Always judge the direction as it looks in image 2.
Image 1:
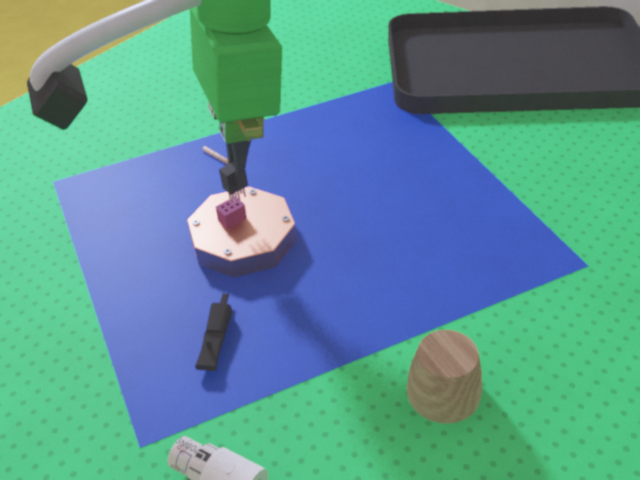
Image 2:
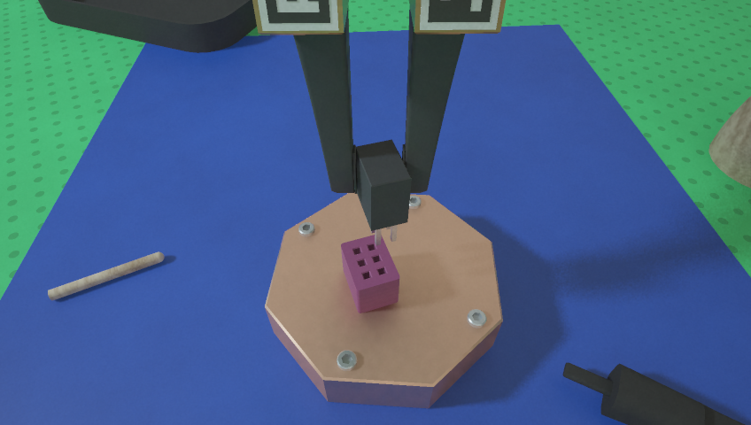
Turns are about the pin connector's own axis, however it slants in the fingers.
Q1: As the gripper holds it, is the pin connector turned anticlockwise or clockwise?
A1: Anticlockwise
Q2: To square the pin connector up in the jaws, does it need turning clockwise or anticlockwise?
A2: Clockwise
